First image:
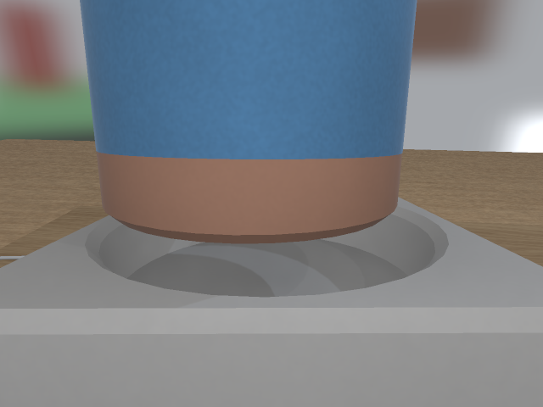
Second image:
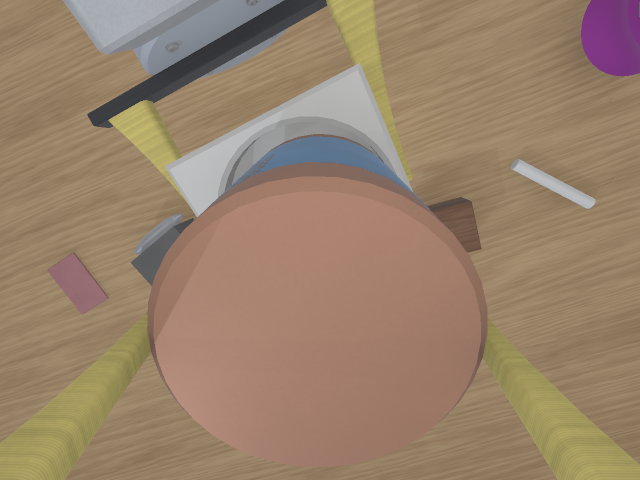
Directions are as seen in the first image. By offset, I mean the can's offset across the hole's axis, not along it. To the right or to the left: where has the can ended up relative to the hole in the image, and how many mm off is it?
To the left, 3 mm
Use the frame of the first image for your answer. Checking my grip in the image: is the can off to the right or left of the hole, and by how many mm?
Left, 3 mm
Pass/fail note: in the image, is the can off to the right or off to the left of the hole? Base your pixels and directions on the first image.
Off to the left
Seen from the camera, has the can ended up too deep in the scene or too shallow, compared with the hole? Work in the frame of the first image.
Too deep
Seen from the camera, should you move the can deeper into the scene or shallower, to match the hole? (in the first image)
Shallower
